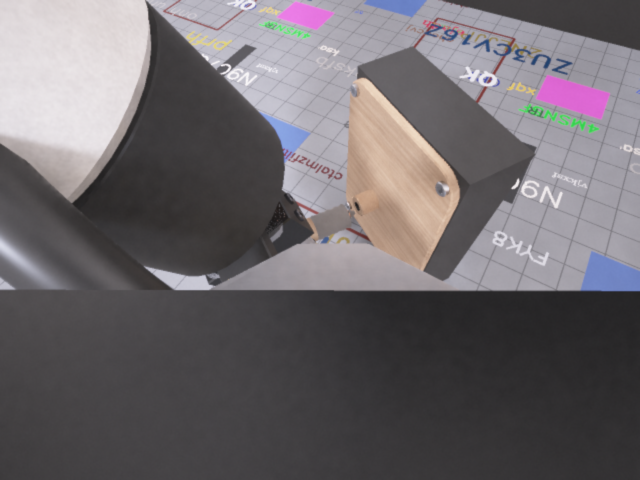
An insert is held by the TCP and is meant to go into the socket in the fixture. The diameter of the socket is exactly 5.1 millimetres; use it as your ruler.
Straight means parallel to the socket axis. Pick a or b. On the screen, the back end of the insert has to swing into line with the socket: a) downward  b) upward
a
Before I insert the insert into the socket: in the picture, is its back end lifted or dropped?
Lifted
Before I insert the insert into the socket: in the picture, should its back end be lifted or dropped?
Dropped
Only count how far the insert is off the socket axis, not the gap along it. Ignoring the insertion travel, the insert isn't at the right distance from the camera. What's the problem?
It's too far from the camera.
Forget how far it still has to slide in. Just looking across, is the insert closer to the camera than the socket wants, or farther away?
farther away
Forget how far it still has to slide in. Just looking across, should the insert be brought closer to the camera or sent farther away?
closer
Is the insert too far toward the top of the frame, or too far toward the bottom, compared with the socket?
Too far toward the bottom
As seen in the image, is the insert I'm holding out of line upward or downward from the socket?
downward
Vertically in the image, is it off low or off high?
Low
